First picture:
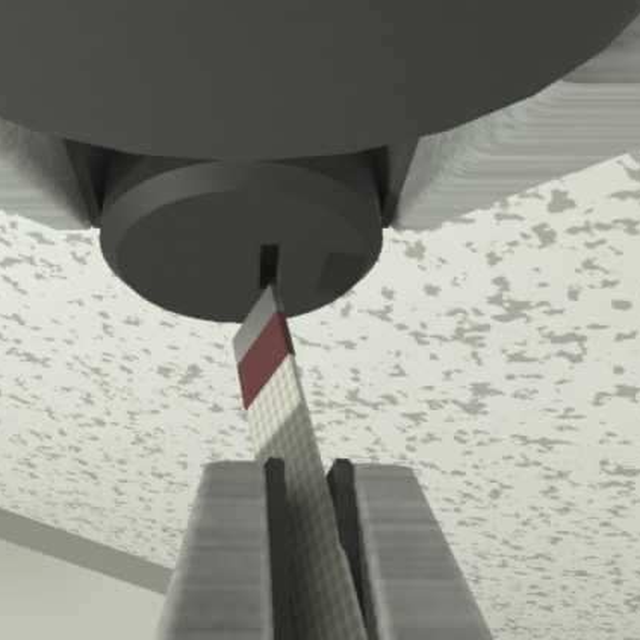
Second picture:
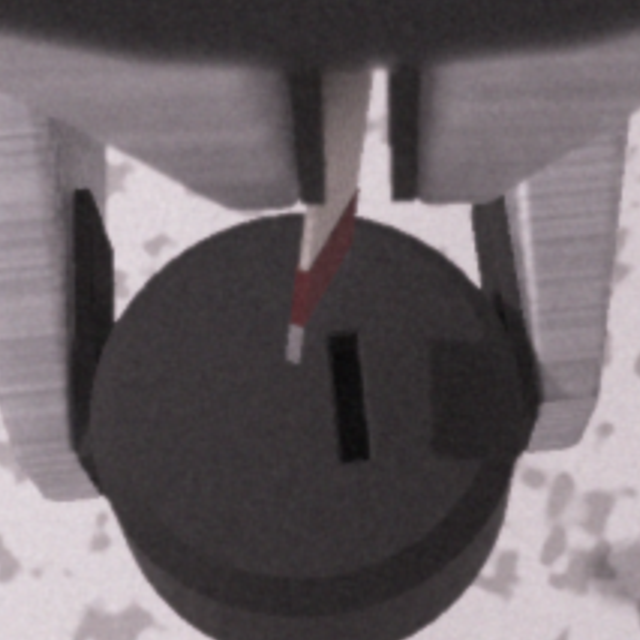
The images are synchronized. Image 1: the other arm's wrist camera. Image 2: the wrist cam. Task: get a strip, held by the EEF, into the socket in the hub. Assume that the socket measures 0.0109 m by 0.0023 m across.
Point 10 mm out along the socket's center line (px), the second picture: (347, 341)

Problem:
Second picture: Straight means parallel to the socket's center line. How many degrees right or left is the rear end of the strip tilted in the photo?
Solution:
8° right.

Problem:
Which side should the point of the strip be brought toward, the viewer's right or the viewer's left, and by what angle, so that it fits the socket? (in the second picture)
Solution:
The viewer's right, 8°
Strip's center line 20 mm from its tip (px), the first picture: (288, 468)
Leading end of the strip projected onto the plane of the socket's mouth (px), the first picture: (253, 255)

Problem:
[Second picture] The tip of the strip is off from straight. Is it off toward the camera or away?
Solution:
toward

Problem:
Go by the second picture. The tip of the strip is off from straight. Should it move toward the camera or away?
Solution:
away
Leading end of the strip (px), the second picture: (317, 318)

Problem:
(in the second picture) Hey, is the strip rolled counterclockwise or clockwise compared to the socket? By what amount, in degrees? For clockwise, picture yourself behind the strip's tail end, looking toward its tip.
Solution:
28° clockwise

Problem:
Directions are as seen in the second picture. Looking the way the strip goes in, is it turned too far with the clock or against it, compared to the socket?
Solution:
With it
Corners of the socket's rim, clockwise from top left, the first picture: (261, 245), (280, 245), (277, 291), (259, 291)
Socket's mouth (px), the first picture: (269, 269)

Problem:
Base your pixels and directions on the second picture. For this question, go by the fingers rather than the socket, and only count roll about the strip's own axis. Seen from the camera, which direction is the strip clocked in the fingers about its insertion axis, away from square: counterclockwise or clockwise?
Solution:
clockwise
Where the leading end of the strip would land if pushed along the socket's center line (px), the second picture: (321, 360)

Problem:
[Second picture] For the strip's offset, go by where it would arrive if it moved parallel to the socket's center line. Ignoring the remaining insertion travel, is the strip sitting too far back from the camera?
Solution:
Yes.

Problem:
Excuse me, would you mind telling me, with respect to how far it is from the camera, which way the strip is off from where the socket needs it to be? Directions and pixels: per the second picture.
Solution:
Too far from the camera
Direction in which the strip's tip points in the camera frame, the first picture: [-0.15, -0.59, 0.79]
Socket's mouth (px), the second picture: (349, 395)
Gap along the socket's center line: 7.8 mm
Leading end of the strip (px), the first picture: (254, 313)

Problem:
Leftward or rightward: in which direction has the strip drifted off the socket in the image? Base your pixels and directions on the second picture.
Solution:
Leftward
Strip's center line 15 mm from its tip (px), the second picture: (336, 176)
